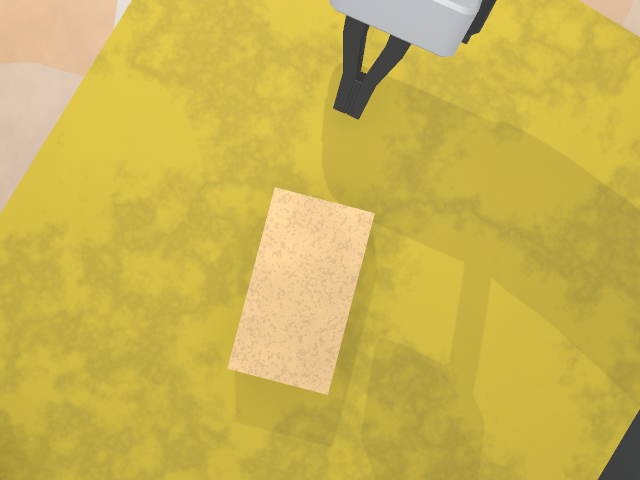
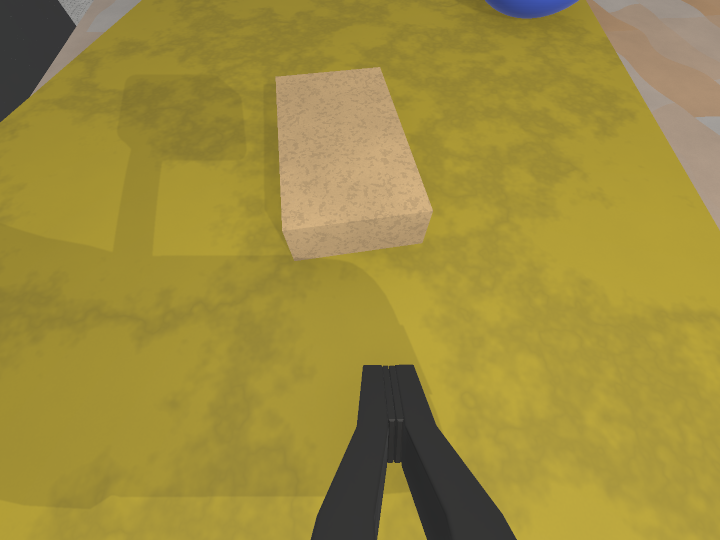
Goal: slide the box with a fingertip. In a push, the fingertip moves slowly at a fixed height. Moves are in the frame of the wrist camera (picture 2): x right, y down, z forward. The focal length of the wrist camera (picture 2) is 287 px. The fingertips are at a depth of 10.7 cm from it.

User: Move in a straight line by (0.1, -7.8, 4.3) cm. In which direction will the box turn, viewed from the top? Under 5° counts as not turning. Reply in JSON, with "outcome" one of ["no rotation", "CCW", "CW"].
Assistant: {"outcome": "CCW"}

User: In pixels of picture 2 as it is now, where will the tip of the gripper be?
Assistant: (381, 201)

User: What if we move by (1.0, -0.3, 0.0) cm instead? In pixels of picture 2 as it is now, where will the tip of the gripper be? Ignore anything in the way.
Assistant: (414, 375)

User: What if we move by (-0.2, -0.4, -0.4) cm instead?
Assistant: (382, 378)

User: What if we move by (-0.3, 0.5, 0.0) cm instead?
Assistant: (378, 399)

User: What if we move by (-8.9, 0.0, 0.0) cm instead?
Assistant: (148, 384)
